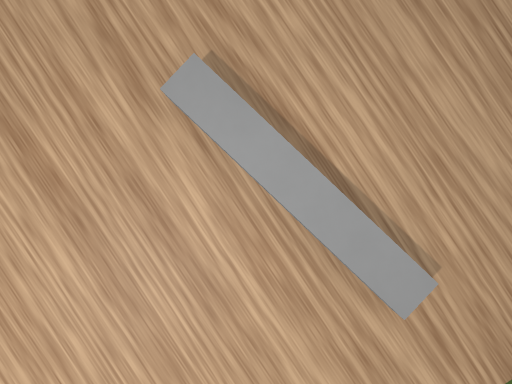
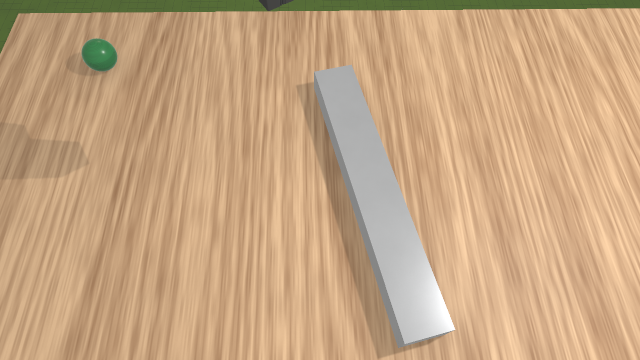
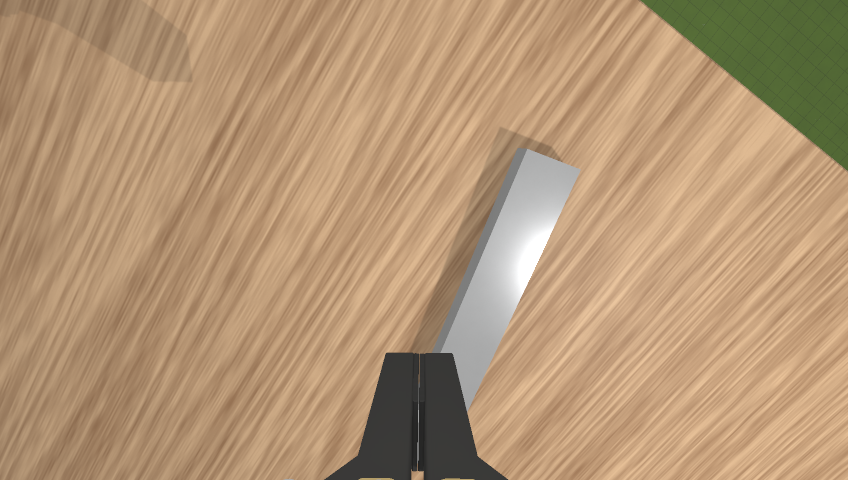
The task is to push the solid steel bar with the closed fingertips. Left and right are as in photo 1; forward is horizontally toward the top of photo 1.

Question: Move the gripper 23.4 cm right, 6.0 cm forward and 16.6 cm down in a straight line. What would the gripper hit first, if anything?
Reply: Nothing
